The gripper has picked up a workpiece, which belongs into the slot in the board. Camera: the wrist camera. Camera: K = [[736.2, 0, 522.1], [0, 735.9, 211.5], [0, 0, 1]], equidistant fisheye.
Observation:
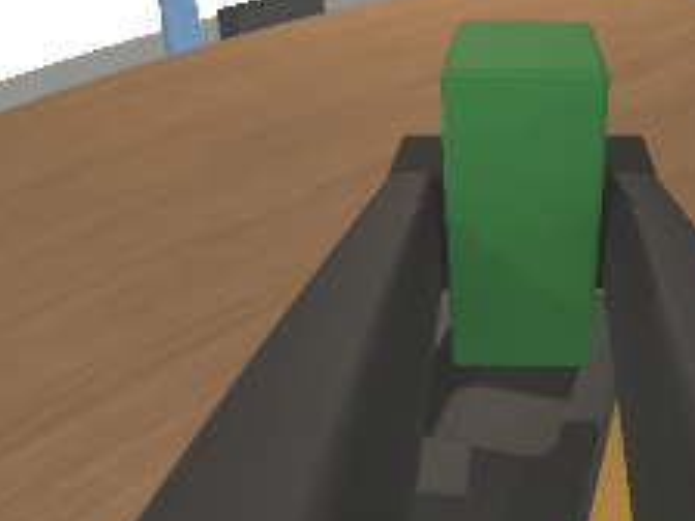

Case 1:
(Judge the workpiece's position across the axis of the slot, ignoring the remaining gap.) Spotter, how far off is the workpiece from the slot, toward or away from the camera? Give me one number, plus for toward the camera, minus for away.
+2 mm

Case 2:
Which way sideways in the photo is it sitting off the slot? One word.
right

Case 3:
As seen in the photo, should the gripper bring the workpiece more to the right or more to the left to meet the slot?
It should bring it more to the left.

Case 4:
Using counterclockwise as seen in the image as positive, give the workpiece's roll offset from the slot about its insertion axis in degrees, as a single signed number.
14.1

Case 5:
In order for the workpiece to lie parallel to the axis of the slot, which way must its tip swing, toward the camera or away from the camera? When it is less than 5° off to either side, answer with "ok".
ok
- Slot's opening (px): (497, 379)
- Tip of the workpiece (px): (521, 316)
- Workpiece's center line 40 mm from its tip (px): (524, 90)
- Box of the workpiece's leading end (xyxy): [458, 273, 583, 366]
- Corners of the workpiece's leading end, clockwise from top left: (469, 273), (573, 274), (583, 366), (458, 365)
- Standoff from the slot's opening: 16 mm
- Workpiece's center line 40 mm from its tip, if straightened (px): (520, 90)
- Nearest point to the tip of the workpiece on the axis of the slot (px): (495, 310)
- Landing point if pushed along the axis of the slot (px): (521, 384)
